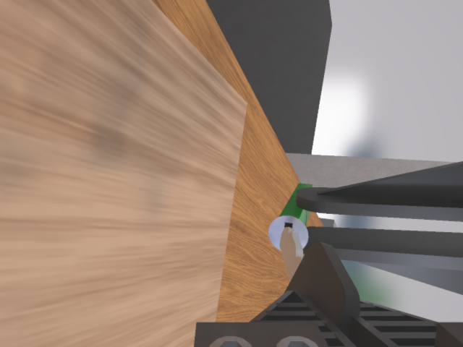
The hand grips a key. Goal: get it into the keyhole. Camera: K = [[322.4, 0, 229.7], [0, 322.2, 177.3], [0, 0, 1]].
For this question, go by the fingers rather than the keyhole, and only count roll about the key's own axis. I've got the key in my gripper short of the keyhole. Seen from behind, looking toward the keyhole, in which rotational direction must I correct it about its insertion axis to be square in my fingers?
Counter-clockwise

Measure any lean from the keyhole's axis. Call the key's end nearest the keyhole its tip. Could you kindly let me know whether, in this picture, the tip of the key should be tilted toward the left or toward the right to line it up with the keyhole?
The tip should be tilted toward the right.

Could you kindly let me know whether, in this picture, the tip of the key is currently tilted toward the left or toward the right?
The tip is tilted toward the left.

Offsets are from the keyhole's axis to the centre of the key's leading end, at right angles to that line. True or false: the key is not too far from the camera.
True

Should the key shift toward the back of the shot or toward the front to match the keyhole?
Toward the back

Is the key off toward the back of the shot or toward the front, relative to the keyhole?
Toward the front

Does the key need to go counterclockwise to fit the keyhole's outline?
Yes

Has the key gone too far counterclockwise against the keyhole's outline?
No

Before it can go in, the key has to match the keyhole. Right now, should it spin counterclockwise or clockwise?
counterclockwise
